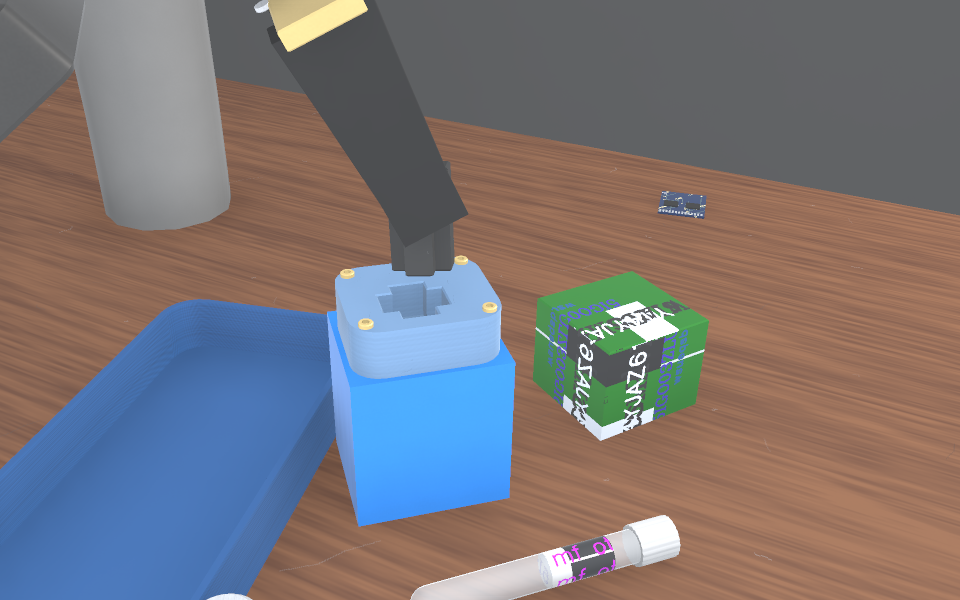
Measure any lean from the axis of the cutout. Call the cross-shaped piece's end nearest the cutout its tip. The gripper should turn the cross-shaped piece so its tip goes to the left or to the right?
So the tip goes to the left.
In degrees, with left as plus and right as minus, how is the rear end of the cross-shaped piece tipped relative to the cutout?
+2°
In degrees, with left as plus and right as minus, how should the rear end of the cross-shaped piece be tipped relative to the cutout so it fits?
-2°
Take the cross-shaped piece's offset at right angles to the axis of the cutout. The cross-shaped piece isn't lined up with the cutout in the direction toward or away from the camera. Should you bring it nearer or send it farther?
Nearer
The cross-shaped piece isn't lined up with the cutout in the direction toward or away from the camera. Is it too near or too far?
Too far
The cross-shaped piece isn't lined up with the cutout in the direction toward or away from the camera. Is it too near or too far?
Too far
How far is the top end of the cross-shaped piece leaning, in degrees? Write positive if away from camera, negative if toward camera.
+9°
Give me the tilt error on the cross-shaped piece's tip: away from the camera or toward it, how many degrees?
Toward the camera, 9°
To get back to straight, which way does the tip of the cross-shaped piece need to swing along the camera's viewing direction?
Away from the camera
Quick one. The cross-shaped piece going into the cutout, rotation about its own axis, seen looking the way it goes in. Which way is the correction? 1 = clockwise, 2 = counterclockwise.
2
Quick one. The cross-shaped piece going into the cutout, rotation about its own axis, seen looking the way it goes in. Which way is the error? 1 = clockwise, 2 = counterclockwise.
1
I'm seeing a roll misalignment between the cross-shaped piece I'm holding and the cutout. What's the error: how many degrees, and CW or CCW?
21° CW
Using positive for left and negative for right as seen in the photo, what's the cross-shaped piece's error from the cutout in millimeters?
-4 mm
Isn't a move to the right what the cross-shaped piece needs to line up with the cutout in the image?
No
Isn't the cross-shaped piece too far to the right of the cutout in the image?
Yes
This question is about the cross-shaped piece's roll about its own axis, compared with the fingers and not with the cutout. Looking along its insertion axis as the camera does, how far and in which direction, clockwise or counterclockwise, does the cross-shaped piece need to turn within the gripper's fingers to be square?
It needs to turn 21° counterclockwise in the fingers.
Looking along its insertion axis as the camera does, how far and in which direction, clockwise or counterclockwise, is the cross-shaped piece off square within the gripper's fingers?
It's 21° clockwise off square in the fingers.
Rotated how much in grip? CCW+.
-21°
